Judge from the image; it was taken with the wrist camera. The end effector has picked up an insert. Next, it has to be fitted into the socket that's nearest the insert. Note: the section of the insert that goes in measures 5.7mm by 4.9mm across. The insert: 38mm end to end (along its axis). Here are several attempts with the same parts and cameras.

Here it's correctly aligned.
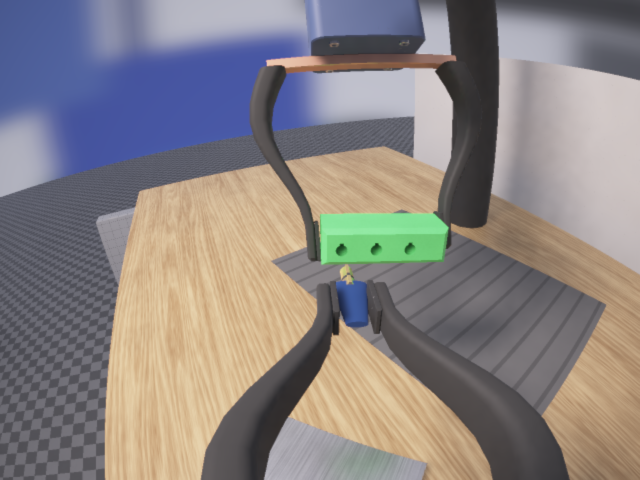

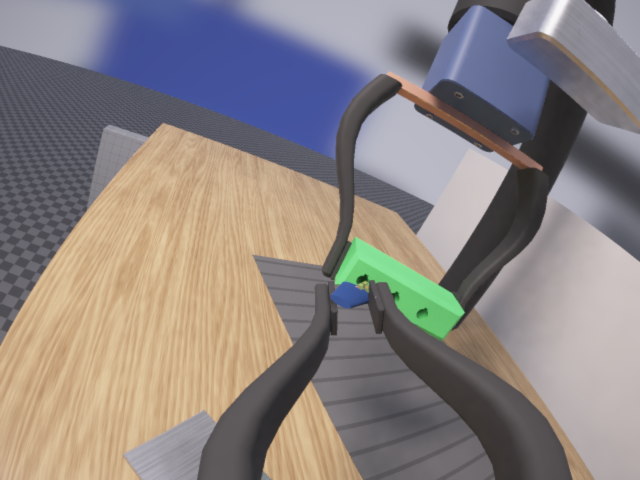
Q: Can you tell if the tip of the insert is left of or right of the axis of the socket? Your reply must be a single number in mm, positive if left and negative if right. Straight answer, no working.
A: 0.1
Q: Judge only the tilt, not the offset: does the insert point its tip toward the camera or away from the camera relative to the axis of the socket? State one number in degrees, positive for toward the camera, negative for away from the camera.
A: -19
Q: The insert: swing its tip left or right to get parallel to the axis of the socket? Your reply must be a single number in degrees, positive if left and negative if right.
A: 12
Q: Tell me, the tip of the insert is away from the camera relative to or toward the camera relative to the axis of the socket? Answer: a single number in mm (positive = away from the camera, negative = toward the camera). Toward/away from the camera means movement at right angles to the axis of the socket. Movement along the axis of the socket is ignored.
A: -0.2

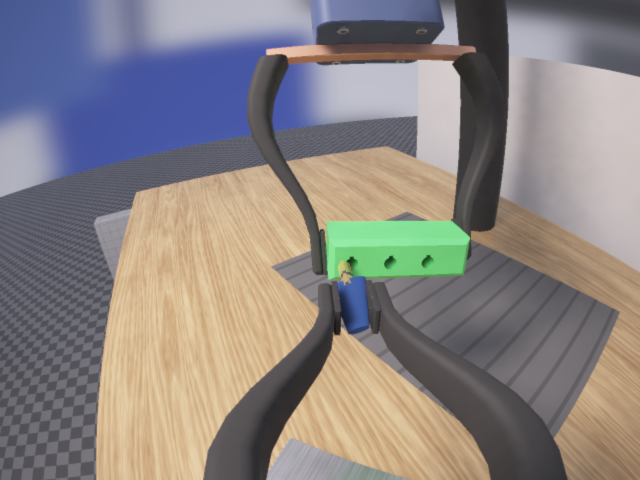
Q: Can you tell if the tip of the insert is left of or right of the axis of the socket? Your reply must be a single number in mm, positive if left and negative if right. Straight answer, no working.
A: 3.1
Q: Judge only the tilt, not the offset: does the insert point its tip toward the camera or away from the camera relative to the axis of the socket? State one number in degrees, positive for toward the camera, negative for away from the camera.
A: 8
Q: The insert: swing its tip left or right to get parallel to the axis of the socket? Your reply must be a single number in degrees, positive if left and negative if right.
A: -1

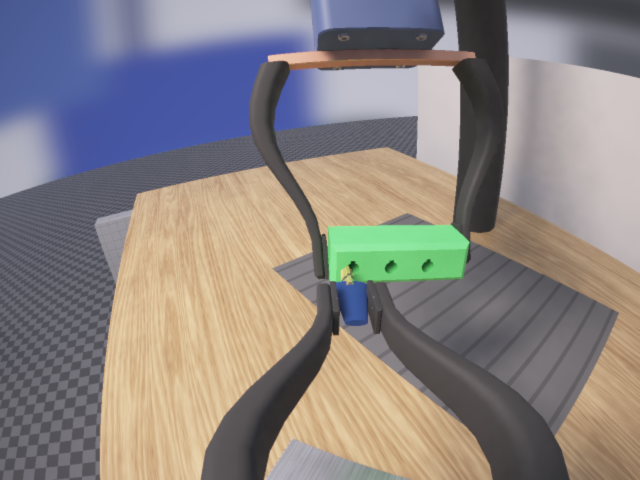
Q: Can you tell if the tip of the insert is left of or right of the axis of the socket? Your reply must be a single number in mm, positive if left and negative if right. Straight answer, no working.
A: 2.8
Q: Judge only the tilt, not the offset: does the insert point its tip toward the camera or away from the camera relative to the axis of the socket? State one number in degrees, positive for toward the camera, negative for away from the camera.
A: -2
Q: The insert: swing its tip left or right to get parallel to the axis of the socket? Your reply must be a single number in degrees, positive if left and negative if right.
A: 0

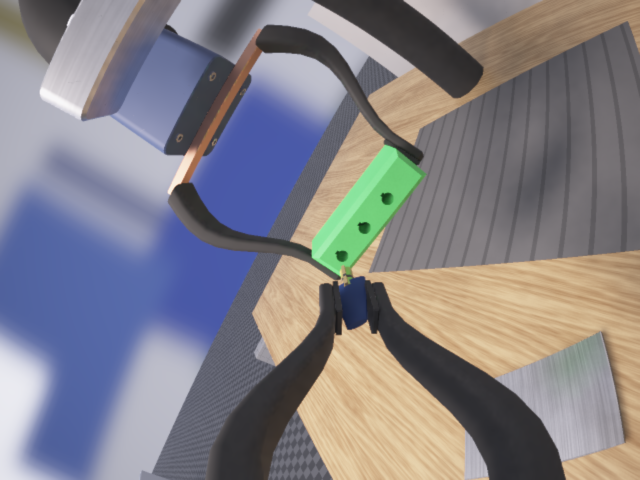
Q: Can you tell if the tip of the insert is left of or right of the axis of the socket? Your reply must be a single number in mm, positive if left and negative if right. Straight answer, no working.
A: -0.1
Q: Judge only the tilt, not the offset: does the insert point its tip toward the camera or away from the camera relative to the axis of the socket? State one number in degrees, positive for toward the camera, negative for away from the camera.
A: 2
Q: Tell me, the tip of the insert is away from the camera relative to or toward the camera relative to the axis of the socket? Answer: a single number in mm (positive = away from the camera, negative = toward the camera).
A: 0.1

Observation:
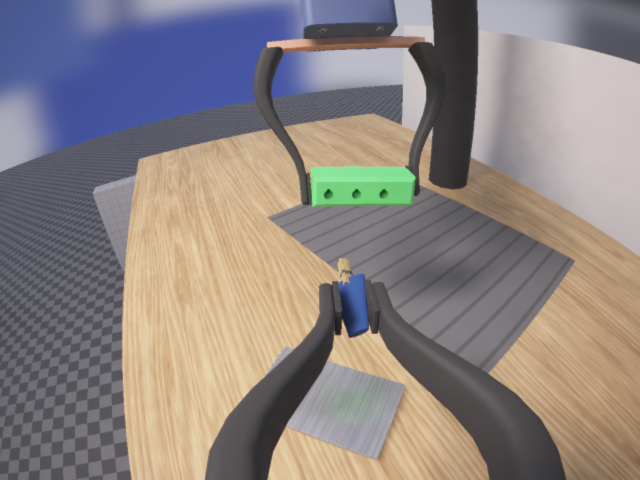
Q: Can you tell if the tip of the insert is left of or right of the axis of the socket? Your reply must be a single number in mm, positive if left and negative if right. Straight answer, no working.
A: -0.2
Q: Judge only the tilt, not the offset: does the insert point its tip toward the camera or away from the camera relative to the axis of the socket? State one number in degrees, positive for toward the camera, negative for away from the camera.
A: 7
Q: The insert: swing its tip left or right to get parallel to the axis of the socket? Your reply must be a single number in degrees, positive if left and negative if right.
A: 0
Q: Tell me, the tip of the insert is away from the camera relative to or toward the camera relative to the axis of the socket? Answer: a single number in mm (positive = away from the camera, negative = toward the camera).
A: 3.7
